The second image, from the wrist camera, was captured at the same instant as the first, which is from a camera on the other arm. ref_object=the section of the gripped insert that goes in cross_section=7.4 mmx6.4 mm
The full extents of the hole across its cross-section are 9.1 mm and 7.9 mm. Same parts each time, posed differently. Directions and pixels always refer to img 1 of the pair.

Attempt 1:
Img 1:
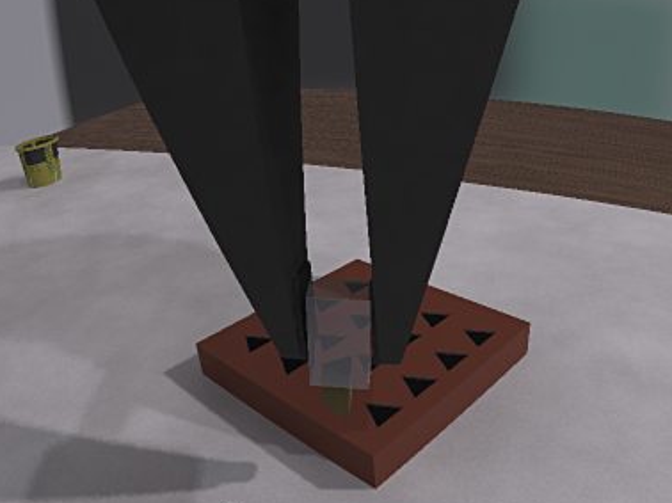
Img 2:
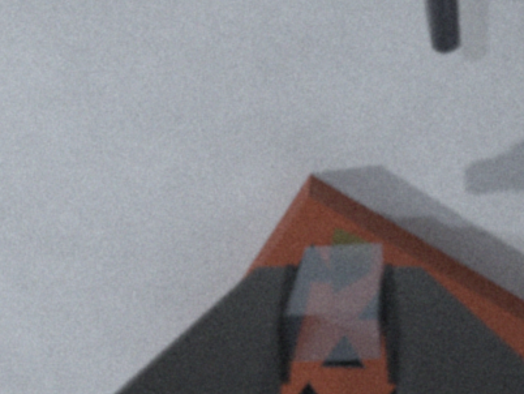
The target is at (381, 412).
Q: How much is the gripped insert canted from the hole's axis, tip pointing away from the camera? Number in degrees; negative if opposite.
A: 4
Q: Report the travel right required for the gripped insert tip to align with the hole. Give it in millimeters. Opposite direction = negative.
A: 9.6
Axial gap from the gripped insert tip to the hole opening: 9.4 mm

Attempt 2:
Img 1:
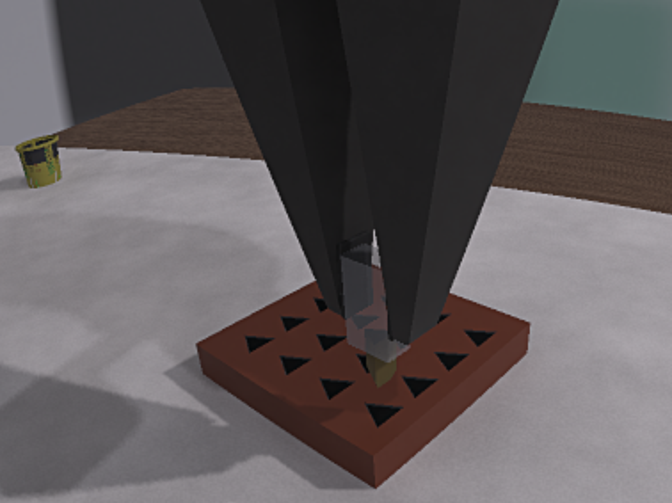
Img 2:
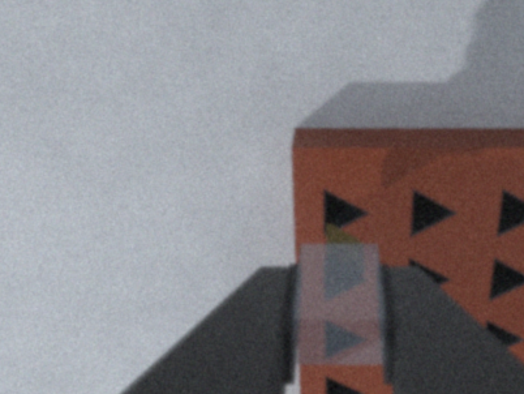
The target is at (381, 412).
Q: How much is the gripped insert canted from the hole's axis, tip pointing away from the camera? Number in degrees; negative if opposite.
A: 0
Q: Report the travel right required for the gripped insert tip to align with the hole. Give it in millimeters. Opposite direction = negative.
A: 0.0
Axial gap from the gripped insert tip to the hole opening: 9.9 mm

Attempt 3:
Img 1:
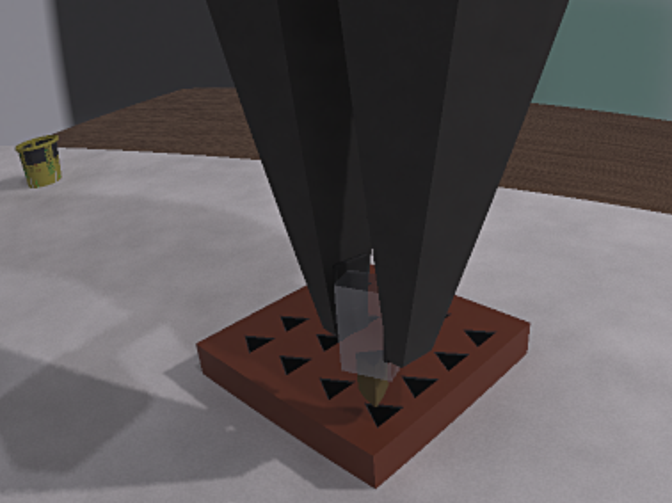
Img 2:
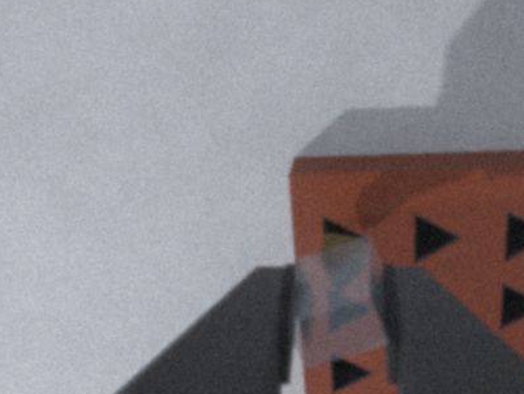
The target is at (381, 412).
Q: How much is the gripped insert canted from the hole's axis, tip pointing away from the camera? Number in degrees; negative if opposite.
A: 0
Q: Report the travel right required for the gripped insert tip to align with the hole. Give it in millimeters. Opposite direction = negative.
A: 1.6
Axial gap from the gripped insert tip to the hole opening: 4.3 mm
